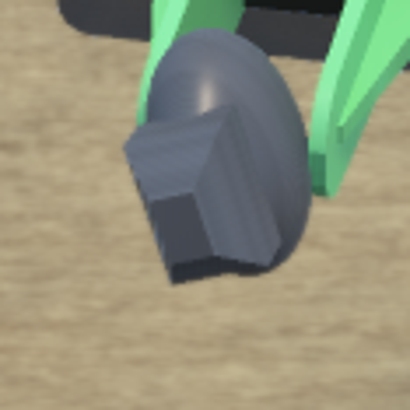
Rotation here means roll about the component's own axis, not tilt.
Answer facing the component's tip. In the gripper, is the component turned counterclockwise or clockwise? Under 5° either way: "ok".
Counterclockwise
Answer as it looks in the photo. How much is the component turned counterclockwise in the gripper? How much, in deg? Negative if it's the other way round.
+20
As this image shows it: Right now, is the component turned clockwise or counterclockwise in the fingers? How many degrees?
Counterclockwise, 20°
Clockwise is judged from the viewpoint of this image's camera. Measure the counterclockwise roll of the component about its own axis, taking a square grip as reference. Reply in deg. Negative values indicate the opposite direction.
+20
